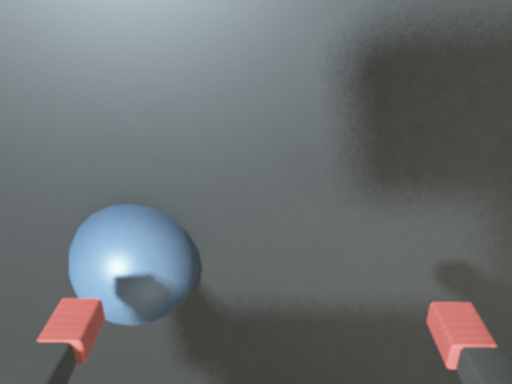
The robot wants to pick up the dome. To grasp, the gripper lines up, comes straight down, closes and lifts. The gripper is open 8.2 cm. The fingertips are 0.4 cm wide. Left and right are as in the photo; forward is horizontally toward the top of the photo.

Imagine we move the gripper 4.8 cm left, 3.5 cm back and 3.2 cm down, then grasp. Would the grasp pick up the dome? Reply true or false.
false

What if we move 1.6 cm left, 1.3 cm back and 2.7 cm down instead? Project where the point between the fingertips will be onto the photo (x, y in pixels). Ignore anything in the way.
[216, 285]

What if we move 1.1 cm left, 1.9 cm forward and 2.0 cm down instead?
[224, 205]
